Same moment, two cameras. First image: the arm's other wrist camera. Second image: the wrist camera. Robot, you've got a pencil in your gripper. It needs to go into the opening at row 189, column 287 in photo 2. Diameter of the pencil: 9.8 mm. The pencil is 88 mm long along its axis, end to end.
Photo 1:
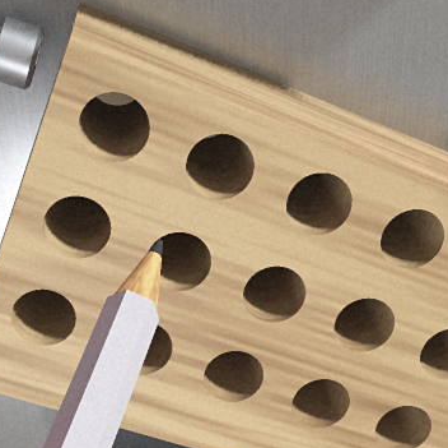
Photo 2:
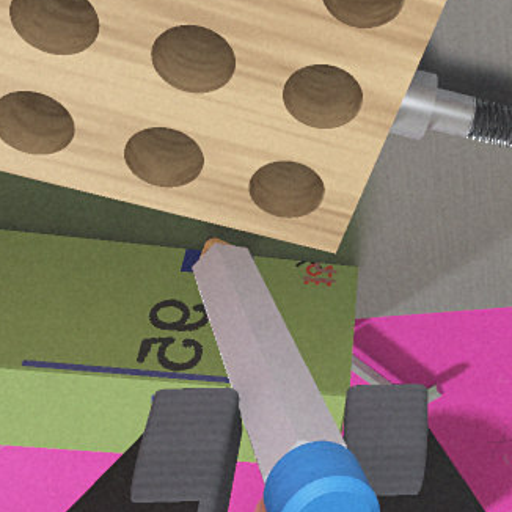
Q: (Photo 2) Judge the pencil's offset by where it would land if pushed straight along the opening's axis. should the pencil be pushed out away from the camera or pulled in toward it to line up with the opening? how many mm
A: pushed out away from the camera, 11 mm
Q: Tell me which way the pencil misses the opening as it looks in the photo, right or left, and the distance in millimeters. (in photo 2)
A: Left, 11 millimeters
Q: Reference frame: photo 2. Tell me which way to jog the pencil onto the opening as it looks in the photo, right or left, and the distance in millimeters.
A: Right, 11 millimeters
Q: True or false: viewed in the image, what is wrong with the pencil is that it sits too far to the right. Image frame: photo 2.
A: False
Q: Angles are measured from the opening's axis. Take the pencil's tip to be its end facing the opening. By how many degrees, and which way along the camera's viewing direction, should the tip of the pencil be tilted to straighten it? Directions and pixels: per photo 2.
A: 27° toward the camera
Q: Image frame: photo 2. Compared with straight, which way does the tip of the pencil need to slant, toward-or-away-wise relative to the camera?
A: Toward the camera
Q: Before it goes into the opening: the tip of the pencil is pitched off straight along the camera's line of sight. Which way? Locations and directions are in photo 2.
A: Away from the lens
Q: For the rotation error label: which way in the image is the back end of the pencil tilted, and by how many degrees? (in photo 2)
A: Right, 12°
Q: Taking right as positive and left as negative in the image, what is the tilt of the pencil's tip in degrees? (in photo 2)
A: -12°
